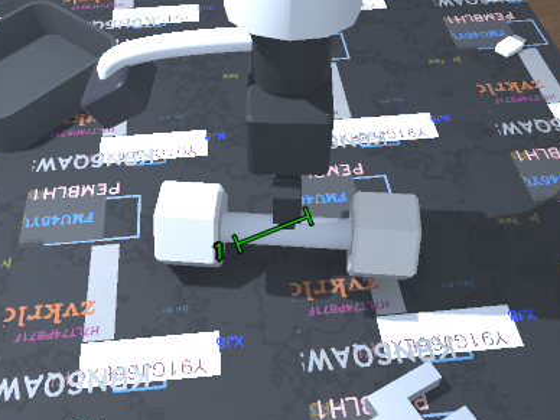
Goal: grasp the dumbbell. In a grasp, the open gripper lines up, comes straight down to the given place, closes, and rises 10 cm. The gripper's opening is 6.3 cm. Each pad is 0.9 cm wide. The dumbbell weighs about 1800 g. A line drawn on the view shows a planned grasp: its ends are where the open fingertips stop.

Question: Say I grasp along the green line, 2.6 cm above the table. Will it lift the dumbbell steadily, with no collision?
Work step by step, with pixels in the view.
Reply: Open fingertips: (237, 244) and (308, 216)
Way in: a finger hits the dumbbell at (213, 217).
Answer: No
